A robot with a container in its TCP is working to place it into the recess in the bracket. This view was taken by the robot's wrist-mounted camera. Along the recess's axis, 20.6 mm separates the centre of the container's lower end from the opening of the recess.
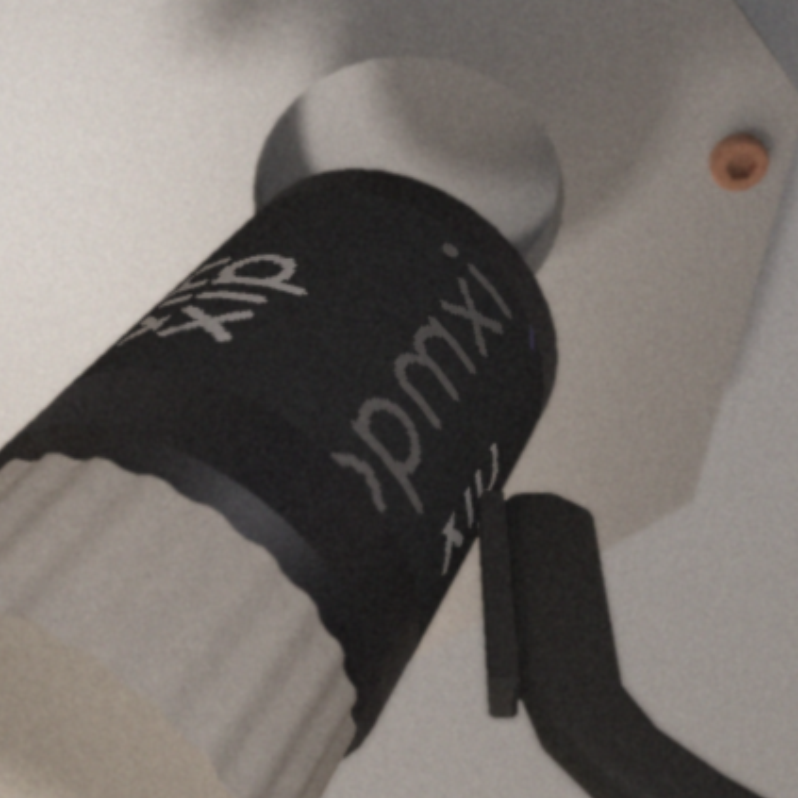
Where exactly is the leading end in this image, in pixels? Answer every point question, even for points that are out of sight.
(401, 315)

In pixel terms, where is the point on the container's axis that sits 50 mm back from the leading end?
(84, 723)

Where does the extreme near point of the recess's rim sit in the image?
(412, 56)

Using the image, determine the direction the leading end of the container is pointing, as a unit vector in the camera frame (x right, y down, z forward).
[0.39, -0.54, 0.75]

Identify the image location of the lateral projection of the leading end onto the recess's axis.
(406, 308)

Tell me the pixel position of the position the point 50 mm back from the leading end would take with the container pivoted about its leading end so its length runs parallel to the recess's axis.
(389, 769)

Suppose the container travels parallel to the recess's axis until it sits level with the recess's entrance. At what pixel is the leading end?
(403, 211)

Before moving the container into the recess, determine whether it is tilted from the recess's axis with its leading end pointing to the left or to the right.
Right

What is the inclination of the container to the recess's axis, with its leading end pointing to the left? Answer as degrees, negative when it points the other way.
-23

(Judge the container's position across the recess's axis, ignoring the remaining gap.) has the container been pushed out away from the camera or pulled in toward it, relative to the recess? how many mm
pushed out away from the camera, 0.8 mm

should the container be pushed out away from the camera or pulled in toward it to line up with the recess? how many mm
pulled in toward the camera, 0.8 mm

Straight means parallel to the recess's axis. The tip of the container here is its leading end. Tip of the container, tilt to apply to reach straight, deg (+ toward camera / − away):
-2°

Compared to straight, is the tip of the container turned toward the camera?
Yes
